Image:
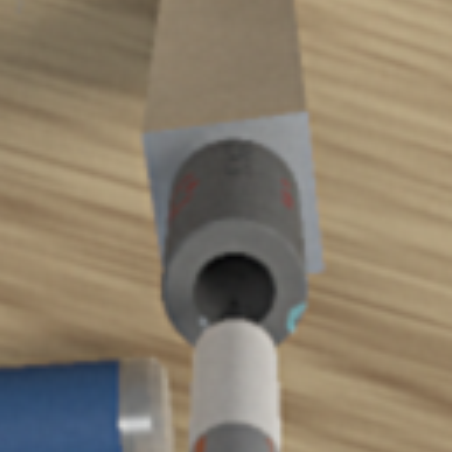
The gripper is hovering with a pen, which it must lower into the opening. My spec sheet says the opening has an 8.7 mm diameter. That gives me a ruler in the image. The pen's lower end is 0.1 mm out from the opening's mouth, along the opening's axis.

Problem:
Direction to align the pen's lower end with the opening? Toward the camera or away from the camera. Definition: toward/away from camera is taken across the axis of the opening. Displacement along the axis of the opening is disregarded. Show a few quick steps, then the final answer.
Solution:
Leading end at (234, 304), opening at (234, 291)
Gap along the axis ≈ 0.1 mm
Pushed straight in, it lands at (234, 303)
Its miss has a component of 11.9 px away from the camera
Scale that way ≈ 9.14 px/mm
Offset = 11.9 / 9.14 = 1.3 mm
Final answer: Toward
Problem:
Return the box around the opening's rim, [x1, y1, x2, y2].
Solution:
[192, 251, 276, 331]
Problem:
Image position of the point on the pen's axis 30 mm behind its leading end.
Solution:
(234, 432)
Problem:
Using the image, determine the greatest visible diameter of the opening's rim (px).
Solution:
84 px
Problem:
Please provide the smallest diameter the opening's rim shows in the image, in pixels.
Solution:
79 px
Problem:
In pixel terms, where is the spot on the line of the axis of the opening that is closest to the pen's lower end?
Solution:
(234, 292)
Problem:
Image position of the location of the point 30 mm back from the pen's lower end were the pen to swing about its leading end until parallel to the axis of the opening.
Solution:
(234, 432)
